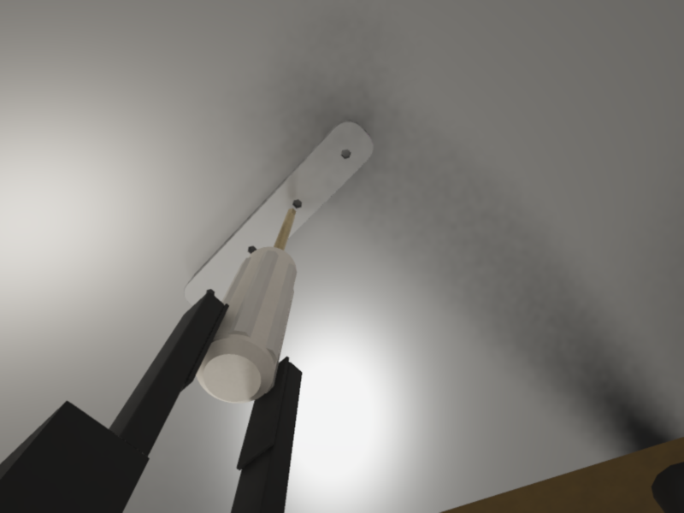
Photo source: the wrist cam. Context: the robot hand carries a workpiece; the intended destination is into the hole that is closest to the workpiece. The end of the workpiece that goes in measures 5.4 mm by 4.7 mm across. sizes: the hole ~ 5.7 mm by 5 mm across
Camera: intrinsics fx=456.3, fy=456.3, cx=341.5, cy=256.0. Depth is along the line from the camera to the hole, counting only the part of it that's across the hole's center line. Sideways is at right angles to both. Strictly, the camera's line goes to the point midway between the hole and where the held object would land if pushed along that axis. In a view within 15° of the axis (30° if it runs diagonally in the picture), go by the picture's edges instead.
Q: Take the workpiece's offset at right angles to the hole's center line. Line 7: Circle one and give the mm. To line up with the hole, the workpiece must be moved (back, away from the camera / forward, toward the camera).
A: Forward, toward the camera, 4 mm
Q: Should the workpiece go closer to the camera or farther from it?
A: Closer
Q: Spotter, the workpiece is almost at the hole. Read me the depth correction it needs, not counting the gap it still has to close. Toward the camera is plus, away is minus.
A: +4 mm
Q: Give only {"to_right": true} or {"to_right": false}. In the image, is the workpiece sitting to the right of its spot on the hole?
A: {"to_right": false}
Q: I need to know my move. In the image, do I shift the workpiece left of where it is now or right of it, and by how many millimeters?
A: Right of it, 1 mm
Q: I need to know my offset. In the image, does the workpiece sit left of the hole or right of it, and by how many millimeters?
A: Left of it, 1 mm
